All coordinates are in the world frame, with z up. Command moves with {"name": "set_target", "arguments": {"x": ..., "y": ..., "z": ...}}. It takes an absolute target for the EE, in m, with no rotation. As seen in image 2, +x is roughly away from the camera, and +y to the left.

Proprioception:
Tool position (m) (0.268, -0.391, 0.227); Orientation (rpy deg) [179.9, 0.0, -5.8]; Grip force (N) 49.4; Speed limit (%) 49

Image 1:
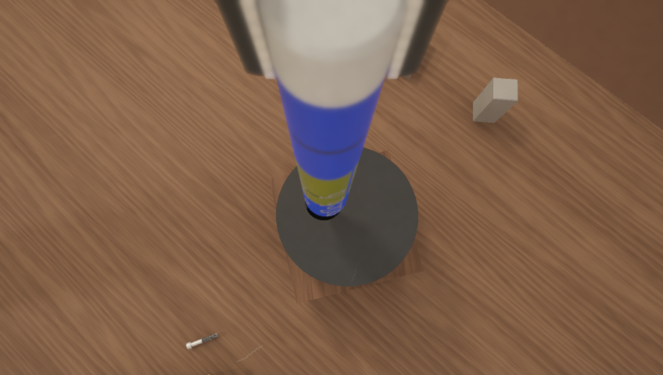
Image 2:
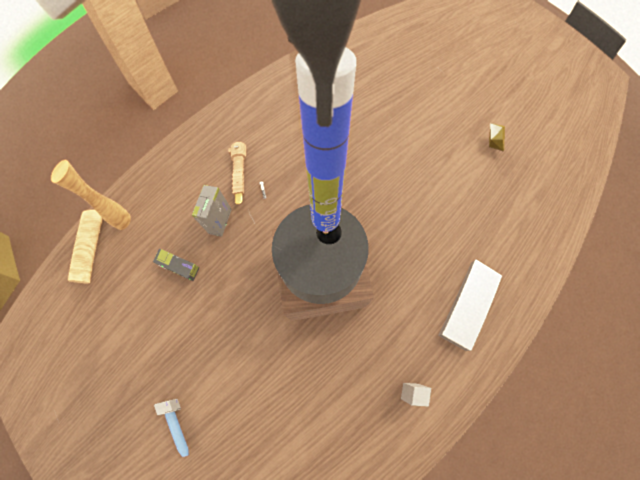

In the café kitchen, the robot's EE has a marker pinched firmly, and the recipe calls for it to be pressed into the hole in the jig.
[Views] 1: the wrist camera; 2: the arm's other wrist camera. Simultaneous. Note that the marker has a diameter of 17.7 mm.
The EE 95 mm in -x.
{"name": "set_target", "arguments": {"x": 0.173, "y": -0.391, "z": 0.227}}
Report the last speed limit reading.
49%
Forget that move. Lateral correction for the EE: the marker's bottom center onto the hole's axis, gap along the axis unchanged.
{"name": "set_target", "arguments": {"x": 0.269, "y": -0.393, "z": 0.227}}
